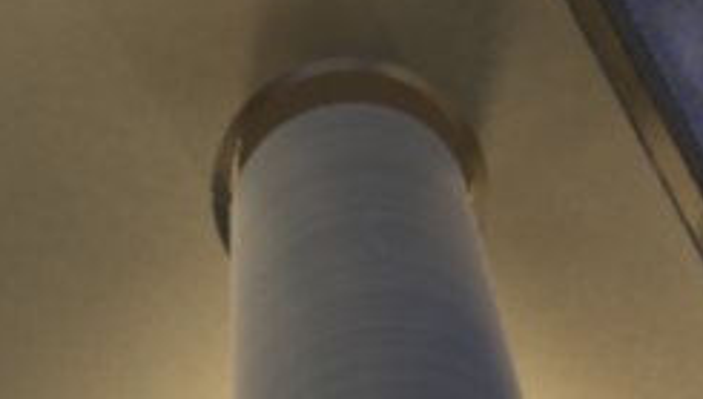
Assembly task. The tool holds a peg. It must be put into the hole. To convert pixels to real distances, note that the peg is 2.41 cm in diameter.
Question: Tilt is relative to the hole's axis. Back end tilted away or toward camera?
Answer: away
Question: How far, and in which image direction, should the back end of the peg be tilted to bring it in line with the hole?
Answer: 8° to the left
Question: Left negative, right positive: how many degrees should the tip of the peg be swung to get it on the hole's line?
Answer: 8°
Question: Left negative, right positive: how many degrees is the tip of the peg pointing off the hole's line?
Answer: -8°
